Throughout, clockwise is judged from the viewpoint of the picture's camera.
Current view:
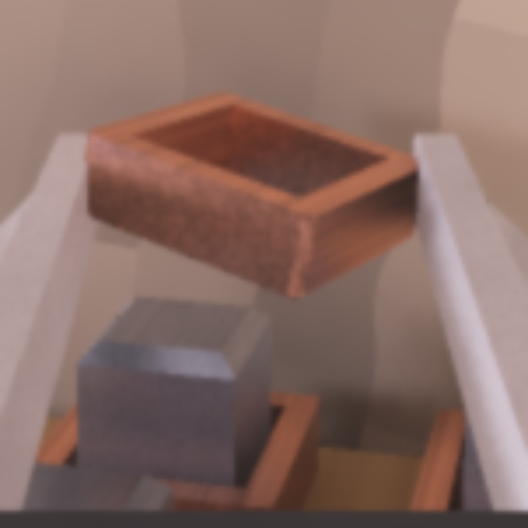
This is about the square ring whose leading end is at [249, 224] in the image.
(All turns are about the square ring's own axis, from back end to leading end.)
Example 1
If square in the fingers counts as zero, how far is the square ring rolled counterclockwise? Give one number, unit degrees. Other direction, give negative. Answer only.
-31
